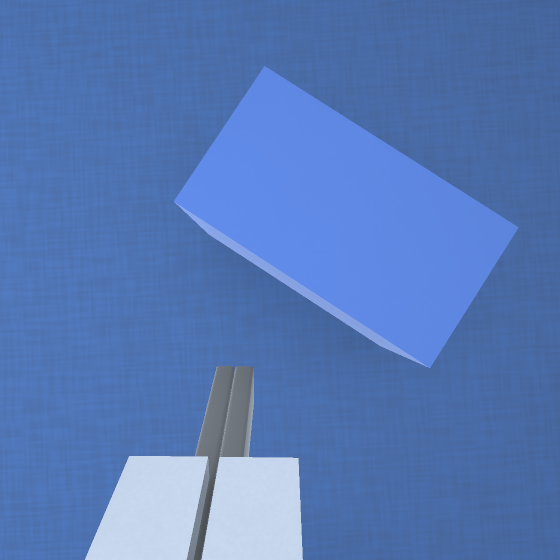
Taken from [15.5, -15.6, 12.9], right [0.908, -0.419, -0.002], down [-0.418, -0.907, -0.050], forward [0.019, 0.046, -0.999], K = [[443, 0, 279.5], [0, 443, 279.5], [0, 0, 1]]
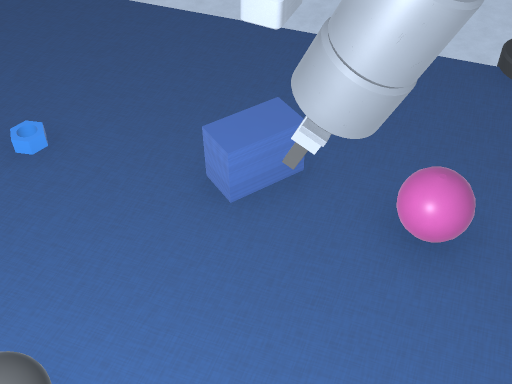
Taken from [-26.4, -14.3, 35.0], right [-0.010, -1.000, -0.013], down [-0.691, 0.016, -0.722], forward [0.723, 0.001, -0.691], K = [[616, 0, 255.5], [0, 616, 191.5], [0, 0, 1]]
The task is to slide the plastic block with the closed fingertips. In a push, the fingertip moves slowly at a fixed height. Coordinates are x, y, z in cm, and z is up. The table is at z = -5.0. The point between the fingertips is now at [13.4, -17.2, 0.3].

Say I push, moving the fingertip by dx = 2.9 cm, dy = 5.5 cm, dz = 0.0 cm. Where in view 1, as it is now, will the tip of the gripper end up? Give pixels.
[247, 165]

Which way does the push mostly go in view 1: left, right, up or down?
up

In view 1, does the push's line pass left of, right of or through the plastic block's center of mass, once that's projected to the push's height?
Left of it

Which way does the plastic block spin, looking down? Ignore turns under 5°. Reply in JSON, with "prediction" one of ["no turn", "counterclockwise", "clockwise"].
{"prediction": "clockwise"}

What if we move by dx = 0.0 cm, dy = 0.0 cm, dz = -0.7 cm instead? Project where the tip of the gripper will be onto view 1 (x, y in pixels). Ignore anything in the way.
[238, 379]

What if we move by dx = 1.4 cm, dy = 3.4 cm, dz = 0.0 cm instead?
[231, 255]

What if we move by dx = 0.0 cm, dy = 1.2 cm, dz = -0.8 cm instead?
[221, 342]

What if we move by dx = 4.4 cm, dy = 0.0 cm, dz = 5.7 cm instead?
[454, 332]

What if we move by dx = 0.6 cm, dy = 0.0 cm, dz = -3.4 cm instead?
[261, 358]

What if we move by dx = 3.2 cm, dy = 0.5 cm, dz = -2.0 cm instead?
[323, 318]

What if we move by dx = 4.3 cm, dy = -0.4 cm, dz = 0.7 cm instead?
[385, 335]
